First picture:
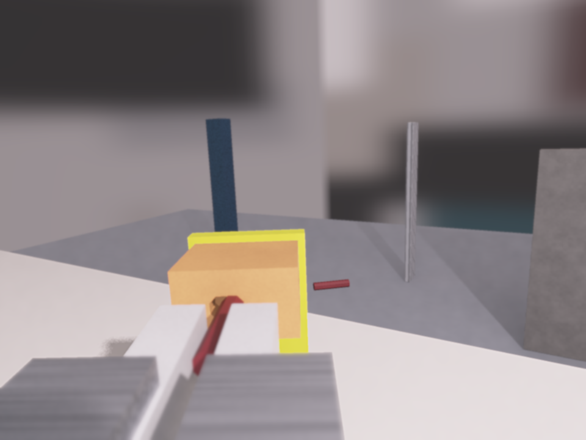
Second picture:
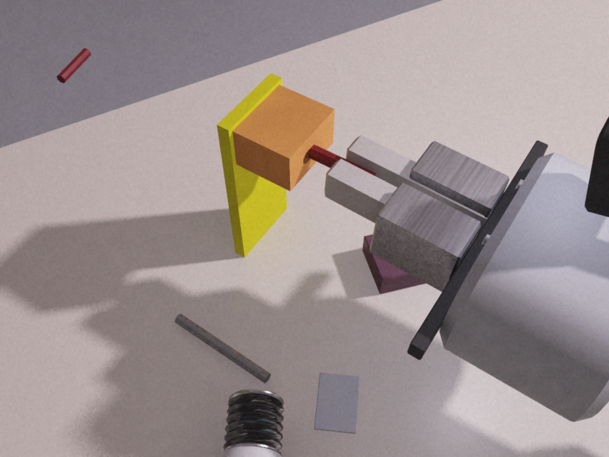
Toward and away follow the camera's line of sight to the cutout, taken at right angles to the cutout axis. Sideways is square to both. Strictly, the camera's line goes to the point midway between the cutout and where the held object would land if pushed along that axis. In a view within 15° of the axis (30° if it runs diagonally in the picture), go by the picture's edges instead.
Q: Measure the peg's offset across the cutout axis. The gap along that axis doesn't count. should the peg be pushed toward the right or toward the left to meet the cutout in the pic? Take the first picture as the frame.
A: toward the left
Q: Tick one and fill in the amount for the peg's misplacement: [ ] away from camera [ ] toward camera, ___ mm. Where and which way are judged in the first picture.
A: Toward camera, 2 mm
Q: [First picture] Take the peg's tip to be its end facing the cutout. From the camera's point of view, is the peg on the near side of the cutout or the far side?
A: The near side.
